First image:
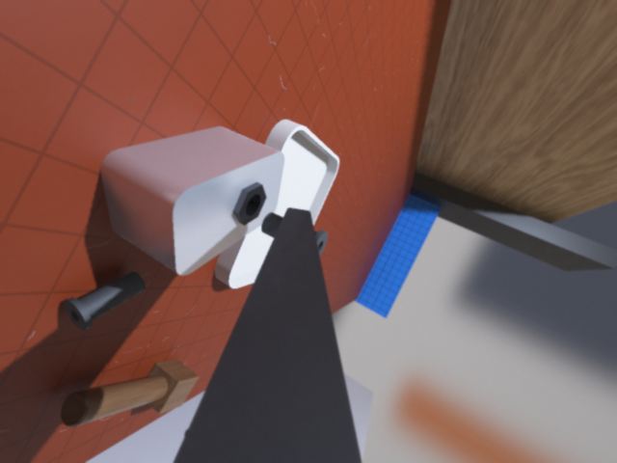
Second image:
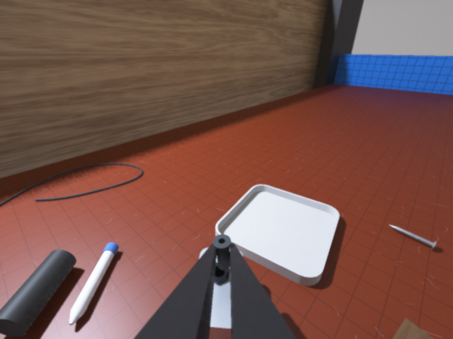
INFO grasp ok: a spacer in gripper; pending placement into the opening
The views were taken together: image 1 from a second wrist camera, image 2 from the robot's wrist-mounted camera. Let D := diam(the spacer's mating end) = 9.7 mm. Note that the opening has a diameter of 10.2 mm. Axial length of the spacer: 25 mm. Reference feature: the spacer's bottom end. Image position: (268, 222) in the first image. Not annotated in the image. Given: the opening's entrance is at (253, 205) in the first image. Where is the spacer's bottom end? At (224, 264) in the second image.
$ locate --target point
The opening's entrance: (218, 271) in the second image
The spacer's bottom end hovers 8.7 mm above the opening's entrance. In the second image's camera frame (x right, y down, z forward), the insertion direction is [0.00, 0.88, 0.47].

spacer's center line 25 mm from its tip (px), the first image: (319, 246)
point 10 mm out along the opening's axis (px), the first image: (272, 215)
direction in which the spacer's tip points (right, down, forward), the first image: [-0.86, -0.38, 0.34]
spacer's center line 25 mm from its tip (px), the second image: (221, 241)
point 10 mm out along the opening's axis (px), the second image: (218, 262)
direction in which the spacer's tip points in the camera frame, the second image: [0.06, 0.88, 0.47]
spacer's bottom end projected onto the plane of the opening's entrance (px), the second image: (224, 272)
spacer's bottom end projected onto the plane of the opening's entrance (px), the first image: (251, 214)
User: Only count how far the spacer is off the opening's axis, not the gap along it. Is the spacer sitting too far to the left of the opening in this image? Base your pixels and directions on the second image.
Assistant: No
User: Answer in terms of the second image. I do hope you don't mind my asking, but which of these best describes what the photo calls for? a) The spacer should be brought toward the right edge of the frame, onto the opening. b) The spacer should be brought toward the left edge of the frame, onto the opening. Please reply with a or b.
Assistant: b
